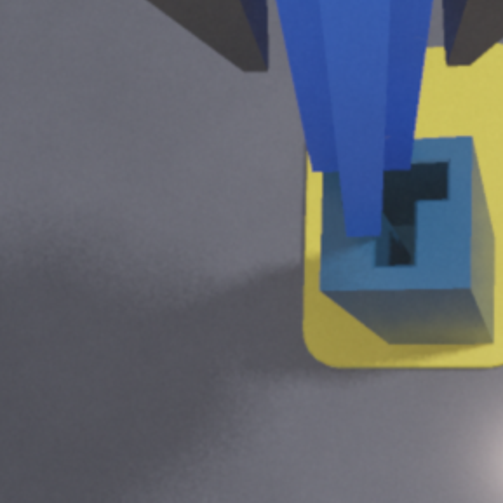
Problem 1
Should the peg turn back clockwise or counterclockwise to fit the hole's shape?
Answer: clockwise
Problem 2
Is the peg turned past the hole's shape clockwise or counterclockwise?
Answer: counterclockwise
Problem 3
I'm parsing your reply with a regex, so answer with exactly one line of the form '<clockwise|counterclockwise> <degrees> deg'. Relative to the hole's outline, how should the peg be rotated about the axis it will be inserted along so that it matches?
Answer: clockwise 3 deg
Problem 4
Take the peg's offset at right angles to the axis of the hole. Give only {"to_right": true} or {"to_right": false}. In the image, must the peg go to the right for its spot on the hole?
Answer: {"to_right": true}
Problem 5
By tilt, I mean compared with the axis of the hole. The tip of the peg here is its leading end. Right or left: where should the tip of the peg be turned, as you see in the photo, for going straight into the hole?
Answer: right
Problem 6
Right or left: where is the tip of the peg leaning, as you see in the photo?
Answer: left
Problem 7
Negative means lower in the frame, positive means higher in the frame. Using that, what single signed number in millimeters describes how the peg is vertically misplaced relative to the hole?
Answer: +4 mm
